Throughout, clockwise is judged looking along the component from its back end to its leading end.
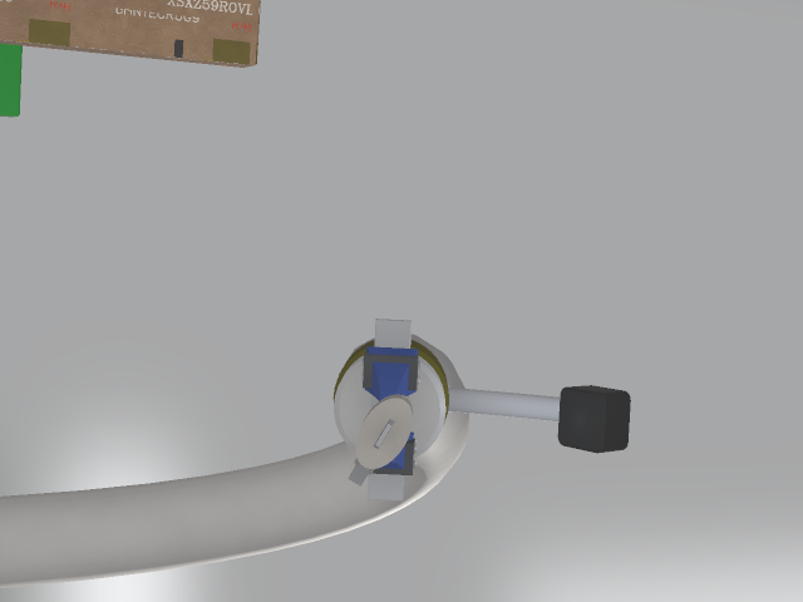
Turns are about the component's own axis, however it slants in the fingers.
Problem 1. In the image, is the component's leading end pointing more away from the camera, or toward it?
toward
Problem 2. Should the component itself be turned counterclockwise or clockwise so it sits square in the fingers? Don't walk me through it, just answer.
clockwise
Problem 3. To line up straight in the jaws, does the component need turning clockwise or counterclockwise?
clockwise
